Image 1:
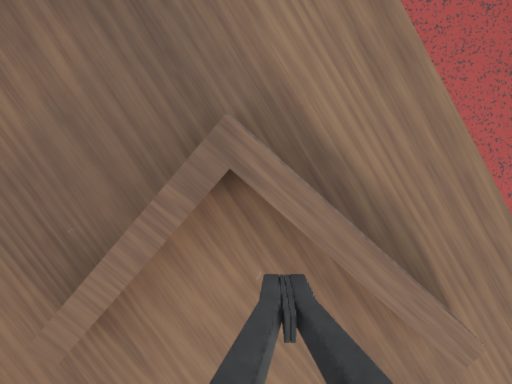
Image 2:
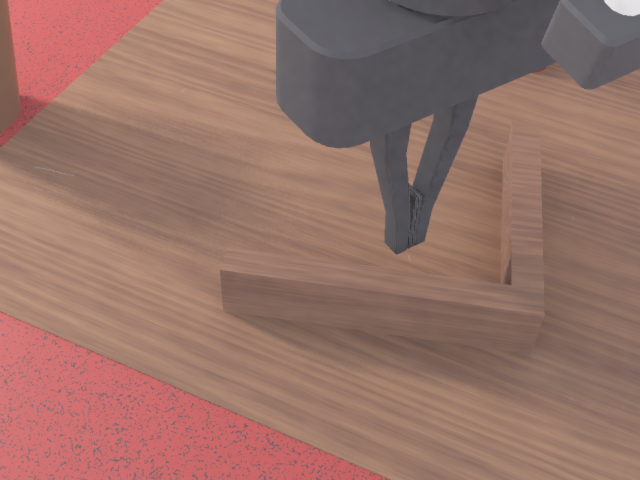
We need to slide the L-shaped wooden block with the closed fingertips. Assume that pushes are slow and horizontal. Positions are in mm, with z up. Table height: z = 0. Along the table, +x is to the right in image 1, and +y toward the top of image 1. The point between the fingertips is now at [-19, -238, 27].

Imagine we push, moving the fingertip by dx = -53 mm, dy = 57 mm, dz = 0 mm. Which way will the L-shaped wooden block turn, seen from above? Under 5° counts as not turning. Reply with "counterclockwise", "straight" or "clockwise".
straight

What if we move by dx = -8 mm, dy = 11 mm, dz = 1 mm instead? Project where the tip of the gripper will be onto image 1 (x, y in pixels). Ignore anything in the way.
[268, 265]
